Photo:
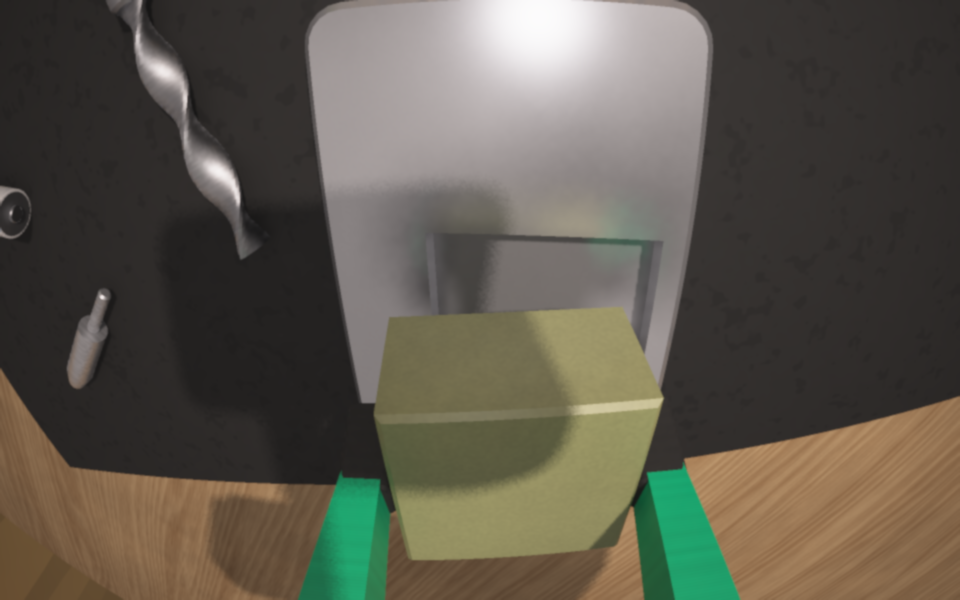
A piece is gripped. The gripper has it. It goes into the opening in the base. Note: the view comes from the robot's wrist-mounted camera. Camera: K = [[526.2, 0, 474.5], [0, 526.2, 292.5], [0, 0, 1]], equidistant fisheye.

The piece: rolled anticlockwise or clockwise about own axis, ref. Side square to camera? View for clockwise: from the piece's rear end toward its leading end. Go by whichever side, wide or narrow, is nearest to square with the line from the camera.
Clockwise
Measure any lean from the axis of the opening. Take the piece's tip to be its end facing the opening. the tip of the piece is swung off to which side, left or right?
left
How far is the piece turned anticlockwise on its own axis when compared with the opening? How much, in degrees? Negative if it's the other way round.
0
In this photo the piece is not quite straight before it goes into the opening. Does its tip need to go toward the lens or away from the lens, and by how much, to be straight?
Away from the lens, 2°
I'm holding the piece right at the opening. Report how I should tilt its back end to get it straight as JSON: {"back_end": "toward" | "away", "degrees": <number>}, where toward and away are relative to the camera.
{"back_end": "toward", "degrees": 2}
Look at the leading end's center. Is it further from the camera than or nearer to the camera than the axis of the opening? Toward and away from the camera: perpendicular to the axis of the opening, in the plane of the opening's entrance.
Further
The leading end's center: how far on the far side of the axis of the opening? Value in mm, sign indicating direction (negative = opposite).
+3
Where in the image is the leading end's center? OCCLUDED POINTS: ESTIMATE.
(506, 394)
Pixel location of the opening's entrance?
(540, 336)
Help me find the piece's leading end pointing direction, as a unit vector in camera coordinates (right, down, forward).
[-0.04, -0.54, 0.84]
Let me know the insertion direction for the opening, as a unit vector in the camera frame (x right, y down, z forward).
[0.12, -0.50, 0.86]
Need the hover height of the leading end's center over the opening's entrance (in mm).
15 mm
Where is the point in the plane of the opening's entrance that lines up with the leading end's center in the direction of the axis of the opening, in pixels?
(510, 348)
